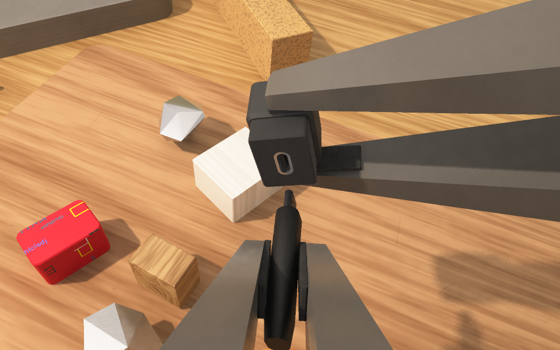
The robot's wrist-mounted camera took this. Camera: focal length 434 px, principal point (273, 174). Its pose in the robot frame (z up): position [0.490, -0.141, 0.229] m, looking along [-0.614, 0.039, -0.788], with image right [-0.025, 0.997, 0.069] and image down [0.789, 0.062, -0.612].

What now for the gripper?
Tilt the held connector's tail end 3 deg to the far side, pivoting on its tip. Roll it 2 deg clockwise, as seen from its tail end. Shift the held connector 2.8 mm left and 11.8 mm to the near side. Then guide it straight in.
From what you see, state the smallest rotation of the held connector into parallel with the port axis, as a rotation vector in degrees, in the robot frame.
[0, 3, 2]
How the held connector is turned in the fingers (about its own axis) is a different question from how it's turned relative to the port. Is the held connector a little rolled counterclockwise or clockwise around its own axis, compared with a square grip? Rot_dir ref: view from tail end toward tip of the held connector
counterclockwise
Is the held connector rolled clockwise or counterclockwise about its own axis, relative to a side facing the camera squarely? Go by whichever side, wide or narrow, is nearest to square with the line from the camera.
counterclockwise
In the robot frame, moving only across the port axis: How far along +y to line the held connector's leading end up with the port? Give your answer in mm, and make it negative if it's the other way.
-3.4
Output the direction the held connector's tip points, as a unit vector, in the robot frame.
[-1.00, 0.08, -0.05]
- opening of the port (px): (283, 163)
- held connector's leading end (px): (290, 197)
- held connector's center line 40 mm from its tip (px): (279, 321)
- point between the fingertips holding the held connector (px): (284, 255)
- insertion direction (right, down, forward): [0.07, -0.79, 0.61]
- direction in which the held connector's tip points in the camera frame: [0.10, -0.75, 0.65]
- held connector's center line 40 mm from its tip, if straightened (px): (283, 325)
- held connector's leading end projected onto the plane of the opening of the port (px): (291, 187)
